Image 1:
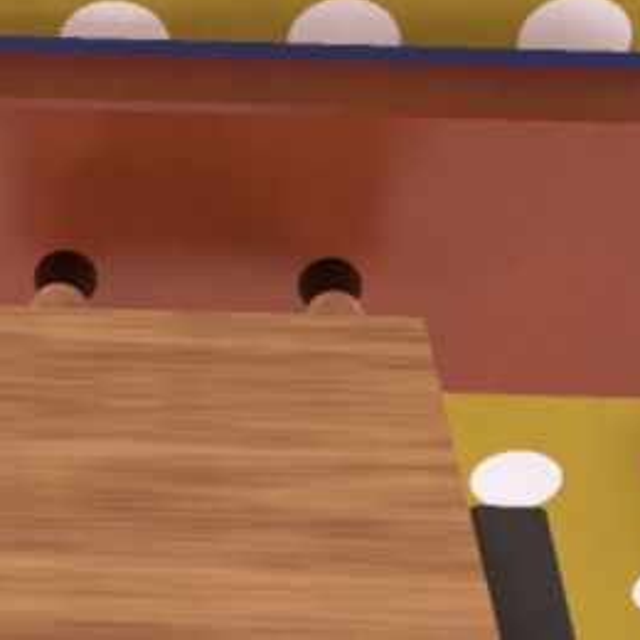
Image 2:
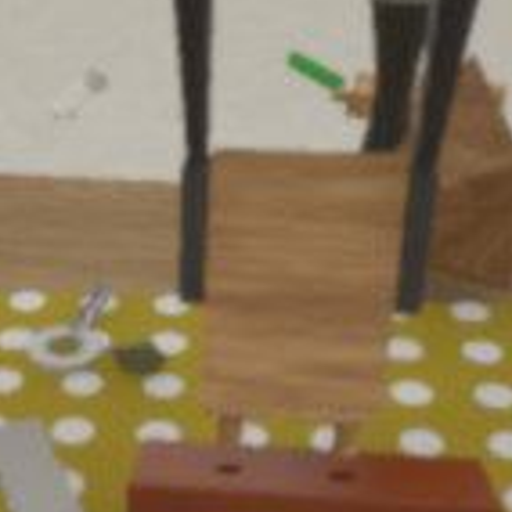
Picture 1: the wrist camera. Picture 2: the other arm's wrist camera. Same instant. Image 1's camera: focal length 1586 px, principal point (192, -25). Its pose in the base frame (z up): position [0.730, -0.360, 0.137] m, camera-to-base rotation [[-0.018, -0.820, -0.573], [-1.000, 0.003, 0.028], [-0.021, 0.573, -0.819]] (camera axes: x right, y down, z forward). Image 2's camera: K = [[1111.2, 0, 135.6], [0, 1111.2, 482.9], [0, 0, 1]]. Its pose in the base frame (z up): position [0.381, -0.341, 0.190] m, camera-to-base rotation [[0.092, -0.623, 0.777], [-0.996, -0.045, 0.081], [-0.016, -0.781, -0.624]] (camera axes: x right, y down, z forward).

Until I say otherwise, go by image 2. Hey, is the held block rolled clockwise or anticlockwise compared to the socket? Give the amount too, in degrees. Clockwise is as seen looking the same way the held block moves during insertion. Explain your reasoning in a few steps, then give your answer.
Across its tip, its midline runs from (218, 446) to (355, 455)
Matched to the socket, that would run from (218, 446) to (355, 455)
So it's rolled about 0°
Answer: 0 degrees
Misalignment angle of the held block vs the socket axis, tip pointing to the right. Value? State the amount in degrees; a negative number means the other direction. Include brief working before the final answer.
Tip at (286, 450)
50 mm back along its center line: (301, 250)
If it were straight, that would be at (301, 250)
The difference has a component of 0.0 px to the left
At about 4.3 px/mm, that's 0.0 / 4.3 = 0.0 mm
Its tail end leans asin(0.0 / 50) = 0° that way
Answer: 0
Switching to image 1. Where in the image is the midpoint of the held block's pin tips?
(196, 310)
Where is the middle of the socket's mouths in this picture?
(197, 282)
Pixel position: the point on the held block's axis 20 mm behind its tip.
(194, 421)
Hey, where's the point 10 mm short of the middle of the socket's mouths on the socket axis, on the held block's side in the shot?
(196, 331)
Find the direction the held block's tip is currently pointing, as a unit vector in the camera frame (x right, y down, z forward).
[0.02, -0.31, 0.95]
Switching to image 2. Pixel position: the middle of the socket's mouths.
(284, 472)
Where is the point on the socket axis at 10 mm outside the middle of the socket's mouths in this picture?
(287, 435)
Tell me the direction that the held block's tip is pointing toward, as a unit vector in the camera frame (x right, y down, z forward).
[-0.02, 0.93, 0.37]
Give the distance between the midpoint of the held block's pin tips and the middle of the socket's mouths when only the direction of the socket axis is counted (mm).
5.9
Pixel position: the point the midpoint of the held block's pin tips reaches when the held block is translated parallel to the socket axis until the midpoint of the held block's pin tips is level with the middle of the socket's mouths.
(284, 472)
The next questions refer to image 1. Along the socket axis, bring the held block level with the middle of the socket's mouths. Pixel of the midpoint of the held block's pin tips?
(197, 282)
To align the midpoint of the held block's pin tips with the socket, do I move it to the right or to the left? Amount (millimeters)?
0.0 mm
